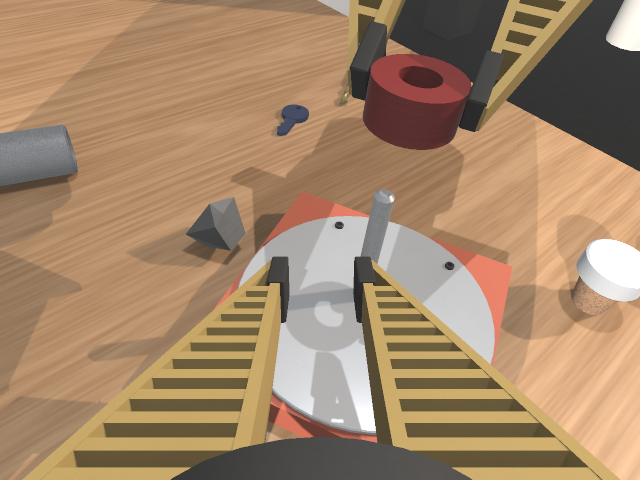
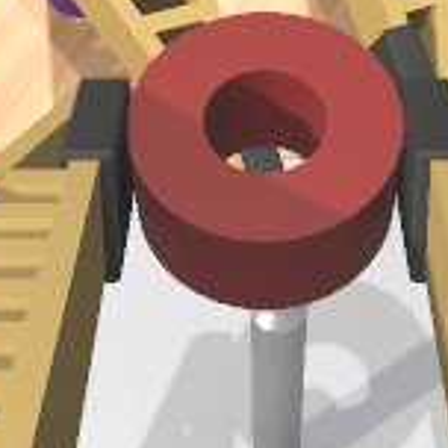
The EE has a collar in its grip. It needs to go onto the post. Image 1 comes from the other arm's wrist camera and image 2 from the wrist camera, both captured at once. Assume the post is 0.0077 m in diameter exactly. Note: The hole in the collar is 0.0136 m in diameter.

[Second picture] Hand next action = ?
It's lined up and straight, so slide it straight on.
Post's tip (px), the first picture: (385, 193)
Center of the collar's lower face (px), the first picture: (408, 122)
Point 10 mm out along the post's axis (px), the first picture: (390, 171)
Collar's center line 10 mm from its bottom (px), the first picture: (416, 94)
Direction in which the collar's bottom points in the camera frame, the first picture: [-0.10, 0.69, 0.72]
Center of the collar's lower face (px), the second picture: (265, 195)
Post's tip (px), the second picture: (279, 300)
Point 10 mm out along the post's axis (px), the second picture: (279, 264)
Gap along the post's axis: 29.2 mm
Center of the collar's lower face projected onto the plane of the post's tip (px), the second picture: (265, 309)
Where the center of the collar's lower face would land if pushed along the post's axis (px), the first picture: (391, 192)
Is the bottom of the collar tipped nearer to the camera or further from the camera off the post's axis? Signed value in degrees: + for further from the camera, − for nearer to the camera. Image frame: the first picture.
0
